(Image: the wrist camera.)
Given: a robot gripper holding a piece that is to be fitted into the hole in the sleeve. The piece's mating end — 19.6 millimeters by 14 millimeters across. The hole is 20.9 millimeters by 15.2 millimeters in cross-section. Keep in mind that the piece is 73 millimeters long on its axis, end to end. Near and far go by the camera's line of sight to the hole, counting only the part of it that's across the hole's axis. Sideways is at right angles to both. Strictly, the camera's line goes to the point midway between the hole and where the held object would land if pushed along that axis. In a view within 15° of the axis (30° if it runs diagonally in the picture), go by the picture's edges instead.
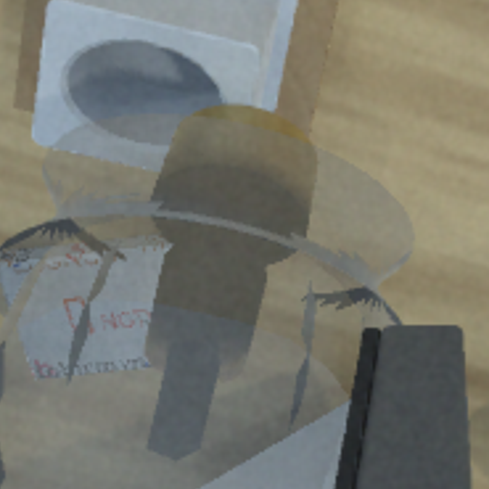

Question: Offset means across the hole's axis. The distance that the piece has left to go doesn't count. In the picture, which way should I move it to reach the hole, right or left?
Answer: left
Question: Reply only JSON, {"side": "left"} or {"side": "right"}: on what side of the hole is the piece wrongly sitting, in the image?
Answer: {"side": "right"}
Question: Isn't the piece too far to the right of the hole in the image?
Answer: Yes
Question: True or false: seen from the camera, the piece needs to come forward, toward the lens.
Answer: True
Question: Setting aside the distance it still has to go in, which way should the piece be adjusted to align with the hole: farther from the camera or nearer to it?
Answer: Nearer
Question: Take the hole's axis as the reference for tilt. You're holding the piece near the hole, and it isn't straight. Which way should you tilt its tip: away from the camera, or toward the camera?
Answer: toward
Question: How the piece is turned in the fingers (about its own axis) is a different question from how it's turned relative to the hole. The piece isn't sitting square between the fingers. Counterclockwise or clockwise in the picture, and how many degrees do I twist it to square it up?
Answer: Counterclockwise, 18°
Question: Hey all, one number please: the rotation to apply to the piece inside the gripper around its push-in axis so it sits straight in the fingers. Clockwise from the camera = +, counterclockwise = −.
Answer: -18°
